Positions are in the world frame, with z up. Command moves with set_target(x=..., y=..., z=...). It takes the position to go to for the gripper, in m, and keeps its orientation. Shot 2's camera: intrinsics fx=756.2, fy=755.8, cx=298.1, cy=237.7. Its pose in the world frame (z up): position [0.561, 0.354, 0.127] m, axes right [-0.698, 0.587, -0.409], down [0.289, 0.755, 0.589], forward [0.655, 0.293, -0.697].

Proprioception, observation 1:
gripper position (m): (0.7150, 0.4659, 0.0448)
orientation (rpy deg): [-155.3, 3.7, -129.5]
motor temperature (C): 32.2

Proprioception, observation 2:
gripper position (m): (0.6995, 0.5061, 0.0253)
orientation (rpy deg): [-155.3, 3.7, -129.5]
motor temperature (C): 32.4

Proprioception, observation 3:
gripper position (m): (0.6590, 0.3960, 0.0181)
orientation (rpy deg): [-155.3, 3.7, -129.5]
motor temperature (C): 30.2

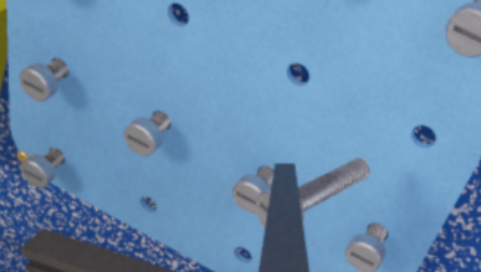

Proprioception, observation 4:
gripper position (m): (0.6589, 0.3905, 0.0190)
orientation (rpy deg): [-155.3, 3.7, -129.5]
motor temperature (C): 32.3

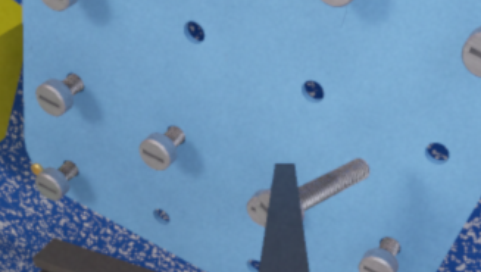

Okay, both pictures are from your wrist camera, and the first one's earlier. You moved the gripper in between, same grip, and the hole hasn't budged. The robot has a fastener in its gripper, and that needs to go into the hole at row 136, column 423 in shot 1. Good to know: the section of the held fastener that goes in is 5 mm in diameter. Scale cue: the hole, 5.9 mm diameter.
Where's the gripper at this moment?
(0.6589, 0.3905, 0.0190)

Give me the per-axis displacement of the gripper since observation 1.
(-0.0561, -0.0754, -0.0258)
